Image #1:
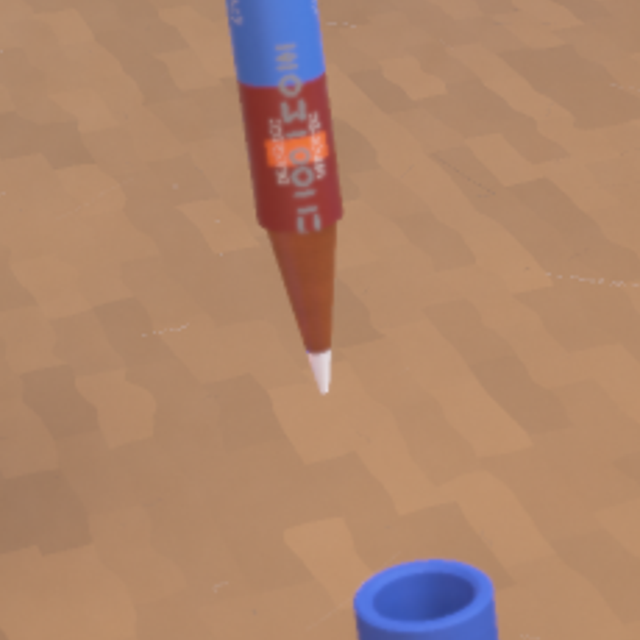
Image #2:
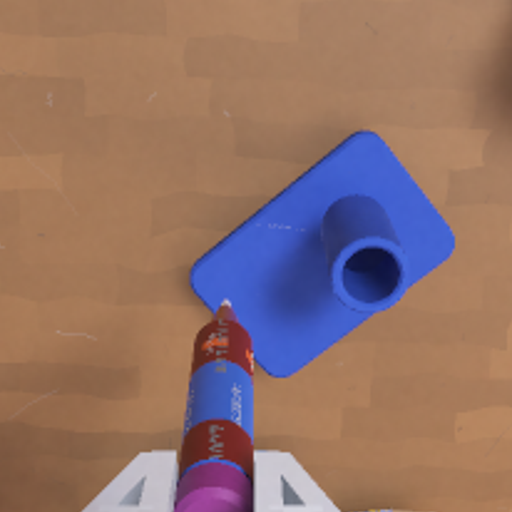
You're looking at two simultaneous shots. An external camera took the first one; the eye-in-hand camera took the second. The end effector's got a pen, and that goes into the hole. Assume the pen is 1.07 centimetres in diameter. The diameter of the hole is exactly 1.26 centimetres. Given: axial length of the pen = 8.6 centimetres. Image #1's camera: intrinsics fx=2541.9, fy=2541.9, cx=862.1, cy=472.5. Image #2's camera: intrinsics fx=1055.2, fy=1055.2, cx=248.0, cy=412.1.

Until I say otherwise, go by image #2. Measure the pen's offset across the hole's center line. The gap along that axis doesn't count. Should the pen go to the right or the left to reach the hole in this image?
The right
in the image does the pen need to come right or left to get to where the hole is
right
